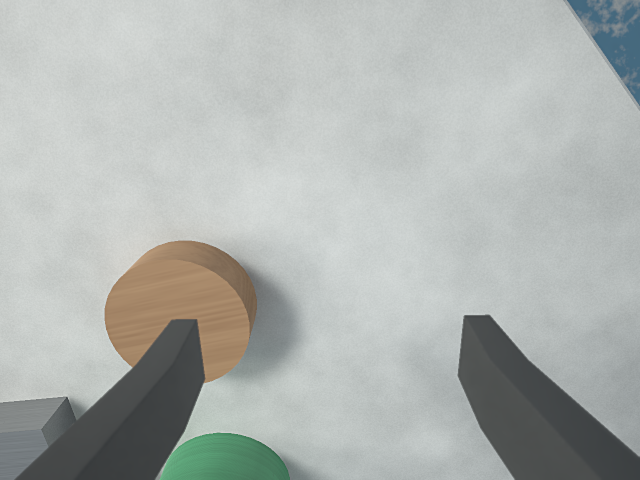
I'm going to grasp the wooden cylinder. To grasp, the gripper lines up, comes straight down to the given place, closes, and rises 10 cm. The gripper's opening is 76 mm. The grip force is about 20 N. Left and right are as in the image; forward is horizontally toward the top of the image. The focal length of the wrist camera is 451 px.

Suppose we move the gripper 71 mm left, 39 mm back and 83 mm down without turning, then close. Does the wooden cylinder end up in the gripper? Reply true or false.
true
